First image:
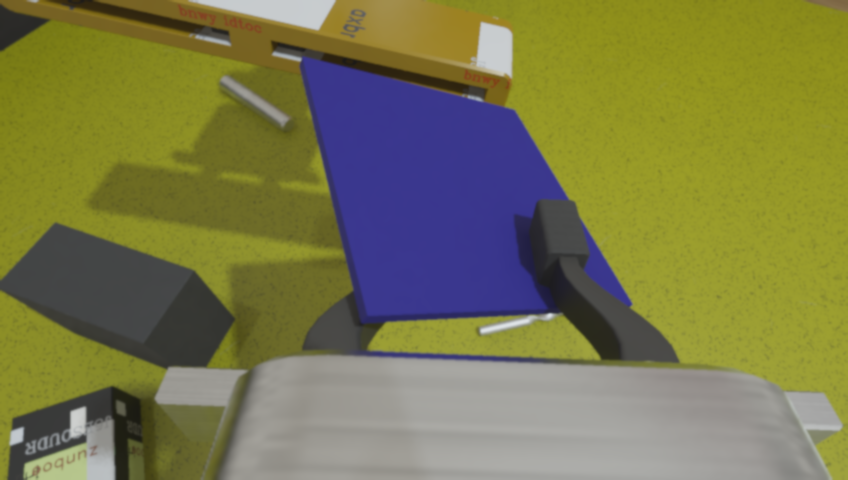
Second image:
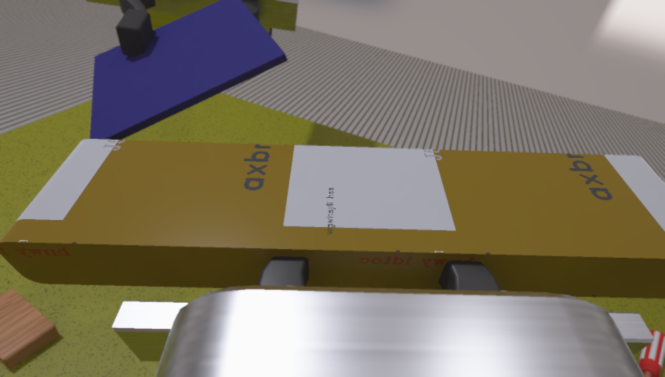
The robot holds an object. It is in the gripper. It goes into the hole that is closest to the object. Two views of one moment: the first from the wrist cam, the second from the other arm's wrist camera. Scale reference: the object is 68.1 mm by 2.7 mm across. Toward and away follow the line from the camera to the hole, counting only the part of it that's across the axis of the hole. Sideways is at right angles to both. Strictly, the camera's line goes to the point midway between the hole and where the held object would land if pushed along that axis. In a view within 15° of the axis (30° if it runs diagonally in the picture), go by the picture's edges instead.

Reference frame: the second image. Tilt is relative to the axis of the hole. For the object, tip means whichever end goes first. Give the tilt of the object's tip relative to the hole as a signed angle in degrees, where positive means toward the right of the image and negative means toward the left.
+20°
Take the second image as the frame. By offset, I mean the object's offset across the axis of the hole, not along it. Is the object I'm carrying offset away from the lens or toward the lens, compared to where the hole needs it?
It's offset toward the lens.
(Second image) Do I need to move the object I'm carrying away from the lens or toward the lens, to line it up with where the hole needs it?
I need to move it away from the lens.
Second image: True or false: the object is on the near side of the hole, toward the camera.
True
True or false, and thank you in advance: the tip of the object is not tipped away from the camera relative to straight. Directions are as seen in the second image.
True
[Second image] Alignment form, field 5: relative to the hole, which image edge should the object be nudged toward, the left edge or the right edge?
Right edge
